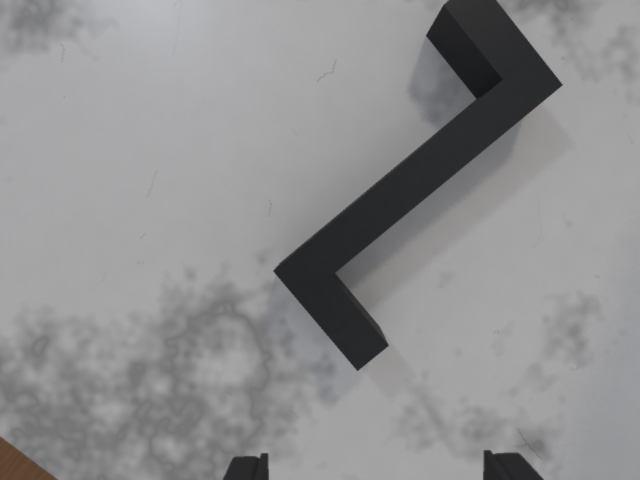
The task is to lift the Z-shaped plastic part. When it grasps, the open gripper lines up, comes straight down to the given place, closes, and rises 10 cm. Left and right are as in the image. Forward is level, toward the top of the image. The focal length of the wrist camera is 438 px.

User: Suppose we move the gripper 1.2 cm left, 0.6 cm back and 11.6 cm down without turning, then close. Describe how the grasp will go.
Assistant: A finger hits the Z-shaped plastic part on the way in.
